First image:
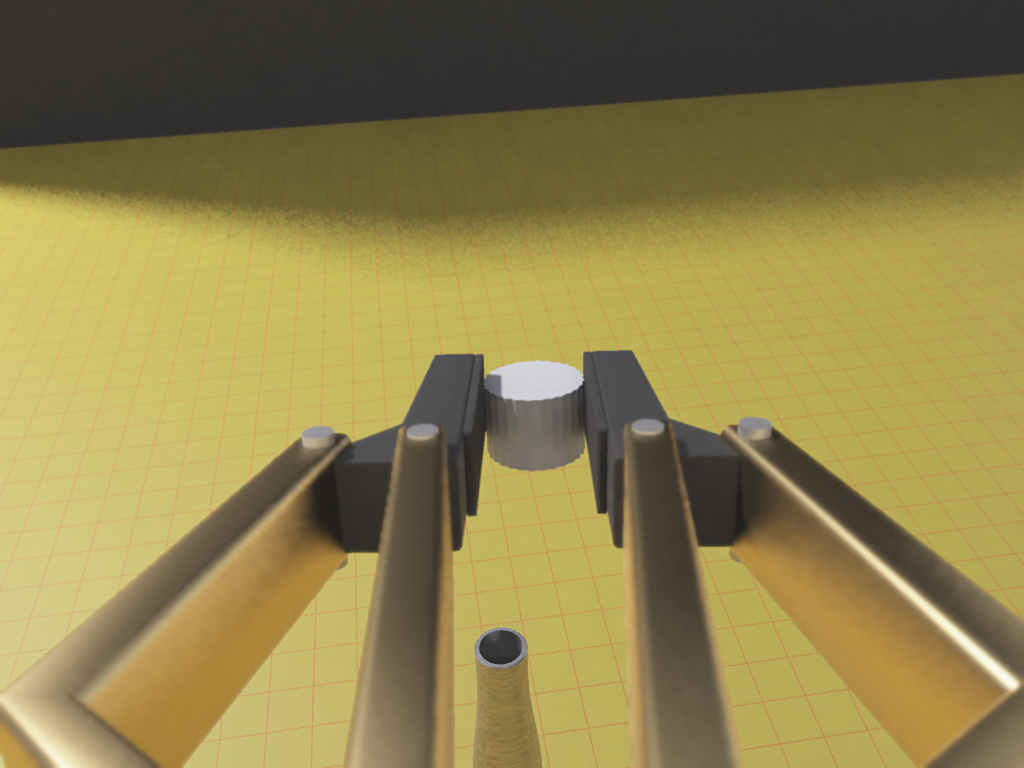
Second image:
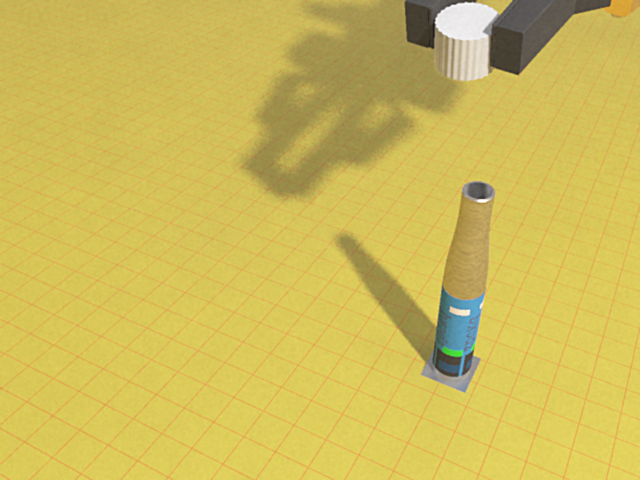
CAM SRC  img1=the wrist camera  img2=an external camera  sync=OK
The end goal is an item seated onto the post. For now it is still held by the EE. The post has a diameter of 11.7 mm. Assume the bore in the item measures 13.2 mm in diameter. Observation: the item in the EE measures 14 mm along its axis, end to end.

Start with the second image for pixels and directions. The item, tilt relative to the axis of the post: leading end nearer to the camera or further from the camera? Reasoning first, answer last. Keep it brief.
If it were straight, the item would be seen about 62° from end-on
It's seen about 53° from end-on
Its back end leans 62 - 53 = 9° nearer to the camera, so its leading end points further from the camera
Answer: Further
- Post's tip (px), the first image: x=500, y=646
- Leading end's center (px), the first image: x=536, y=447
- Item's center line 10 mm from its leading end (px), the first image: x=534, y=400
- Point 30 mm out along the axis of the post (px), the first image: x=495, y=544
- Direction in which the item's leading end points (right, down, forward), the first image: [0.05, 0.92, 0.39]
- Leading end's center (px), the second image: x=465, y=61
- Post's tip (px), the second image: x=478, y=190
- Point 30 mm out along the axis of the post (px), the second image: x=490, y=118
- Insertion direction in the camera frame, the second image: [0.03, 0.74, 0.67]
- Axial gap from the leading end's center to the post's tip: 50.2 mm
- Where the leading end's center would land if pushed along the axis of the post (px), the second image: x=450, y=189
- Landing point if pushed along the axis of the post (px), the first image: x=540, y=628
